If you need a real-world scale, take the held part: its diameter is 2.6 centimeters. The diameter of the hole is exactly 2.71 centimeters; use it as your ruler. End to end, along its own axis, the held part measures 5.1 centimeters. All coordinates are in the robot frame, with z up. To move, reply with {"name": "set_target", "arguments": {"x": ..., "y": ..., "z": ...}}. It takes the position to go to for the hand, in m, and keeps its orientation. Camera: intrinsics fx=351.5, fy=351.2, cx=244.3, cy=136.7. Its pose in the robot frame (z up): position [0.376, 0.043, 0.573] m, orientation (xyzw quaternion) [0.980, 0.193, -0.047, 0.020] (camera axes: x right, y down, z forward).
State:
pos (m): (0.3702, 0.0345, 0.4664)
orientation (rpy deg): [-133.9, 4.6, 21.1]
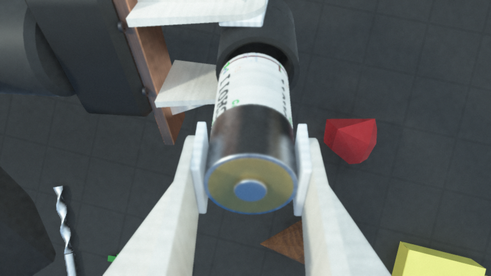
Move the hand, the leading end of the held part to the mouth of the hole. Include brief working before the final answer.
Now at (0.3702, 0.0345, 0.4664)
Move by (-0.0012, 0.0052, -0.0106)
x: 0.3702 - 0.0012 = 0.3690
y: 0.0345 + 0.0052 = 0.0397
z: 0.4664 - 0.0106 = 0.4558
Answer: {"name": "set_target", "arguments": {"x": 0.3690, "y": 0.0397, "z": 0.4558}}
